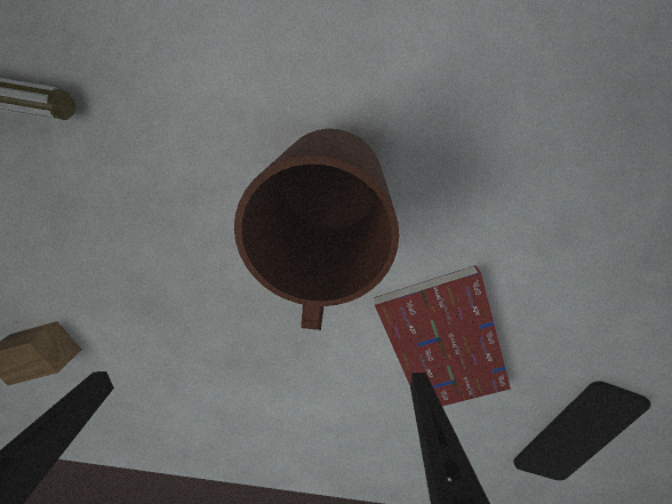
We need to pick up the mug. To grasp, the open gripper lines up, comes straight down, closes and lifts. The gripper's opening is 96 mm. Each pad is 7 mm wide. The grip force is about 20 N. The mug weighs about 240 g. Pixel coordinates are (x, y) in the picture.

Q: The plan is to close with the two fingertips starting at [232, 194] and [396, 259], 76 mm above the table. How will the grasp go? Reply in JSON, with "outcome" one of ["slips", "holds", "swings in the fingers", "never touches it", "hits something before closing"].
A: {"outcome": "holds"}
